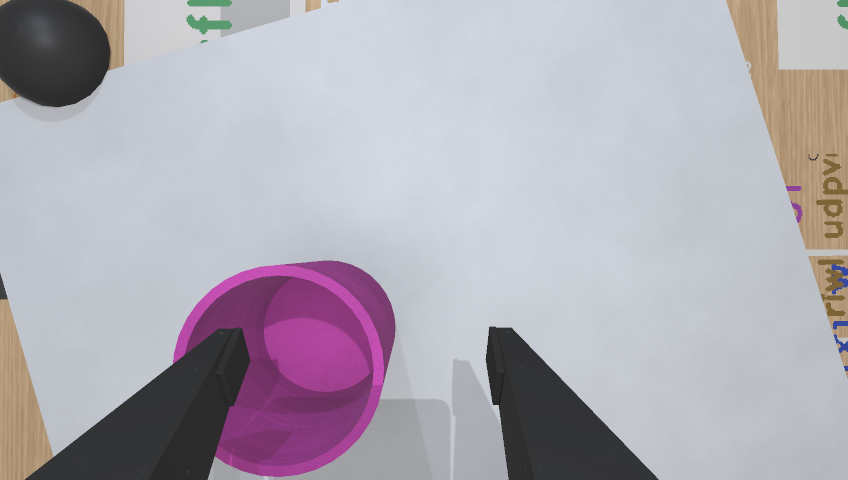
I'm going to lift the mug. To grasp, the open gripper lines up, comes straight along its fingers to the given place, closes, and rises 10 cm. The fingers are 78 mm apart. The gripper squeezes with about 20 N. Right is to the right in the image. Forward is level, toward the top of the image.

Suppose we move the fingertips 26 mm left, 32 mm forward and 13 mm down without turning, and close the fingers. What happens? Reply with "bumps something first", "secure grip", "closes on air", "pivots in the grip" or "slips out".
slips out
